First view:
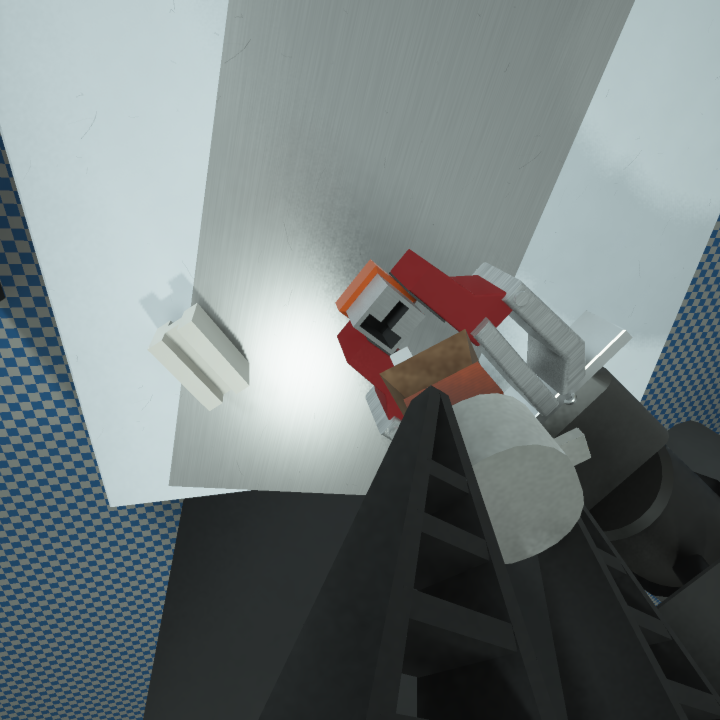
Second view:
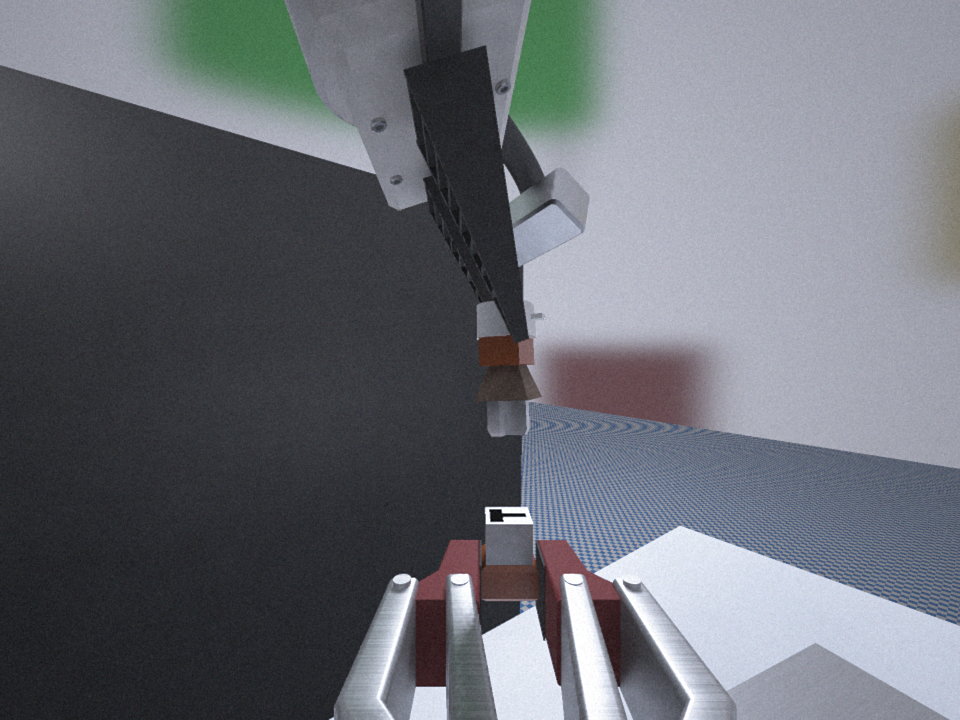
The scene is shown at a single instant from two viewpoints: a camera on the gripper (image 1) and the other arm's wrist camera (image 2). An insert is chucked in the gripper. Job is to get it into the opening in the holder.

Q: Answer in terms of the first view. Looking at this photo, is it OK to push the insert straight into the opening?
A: No. Swing the insert's tail end 3° right, pivoting on its leading end. Twist it 22° counterclockwise, as seen from its tail end. Shift the insert 0.8 mm left and 0.8 mm down in the image. Then push it straight in.
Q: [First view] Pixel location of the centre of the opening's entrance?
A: (389, 321)
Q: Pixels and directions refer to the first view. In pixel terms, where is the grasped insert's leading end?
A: (423, 360)
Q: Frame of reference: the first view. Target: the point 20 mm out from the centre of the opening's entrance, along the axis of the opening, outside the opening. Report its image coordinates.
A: (410, 350)
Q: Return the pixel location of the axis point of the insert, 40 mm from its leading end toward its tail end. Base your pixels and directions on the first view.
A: (500, 487)
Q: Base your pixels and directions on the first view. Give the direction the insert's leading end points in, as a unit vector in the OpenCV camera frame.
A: [-0.14, -0.45, 0.88]
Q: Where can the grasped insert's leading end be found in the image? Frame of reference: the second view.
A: (511, 434)
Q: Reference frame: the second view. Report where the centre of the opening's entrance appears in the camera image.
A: (507, 515)
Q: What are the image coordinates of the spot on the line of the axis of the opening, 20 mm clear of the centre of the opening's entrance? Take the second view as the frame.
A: (507, 455)
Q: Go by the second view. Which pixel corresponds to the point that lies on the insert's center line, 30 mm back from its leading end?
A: (507, 346)
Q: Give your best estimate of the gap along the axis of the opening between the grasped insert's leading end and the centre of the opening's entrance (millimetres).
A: 27.3 mm
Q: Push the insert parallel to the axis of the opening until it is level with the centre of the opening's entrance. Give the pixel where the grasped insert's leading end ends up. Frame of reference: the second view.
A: (511, 515)
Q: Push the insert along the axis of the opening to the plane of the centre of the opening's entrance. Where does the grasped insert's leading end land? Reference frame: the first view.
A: (392, 318)
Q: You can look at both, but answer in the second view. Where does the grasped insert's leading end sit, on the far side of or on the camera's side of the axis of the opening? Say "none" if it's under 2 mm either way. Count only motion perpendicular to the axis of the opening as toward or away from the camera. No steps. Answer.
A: none
